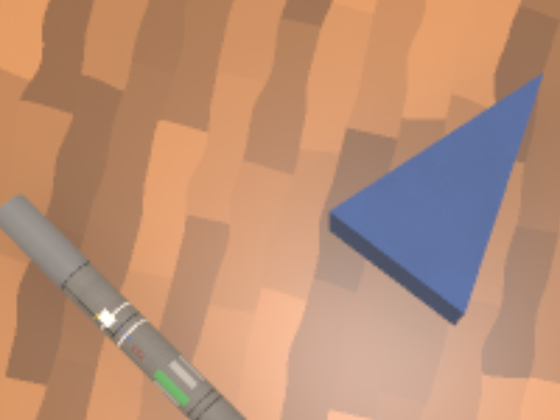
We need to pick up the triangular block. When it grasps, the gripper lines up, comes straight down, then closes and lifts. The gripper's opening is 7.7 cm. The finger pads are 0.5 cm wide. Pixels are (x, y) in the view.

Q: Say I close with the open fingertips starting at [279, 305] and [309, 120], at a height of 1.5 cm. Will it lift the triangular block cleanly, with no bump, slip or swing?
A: No.
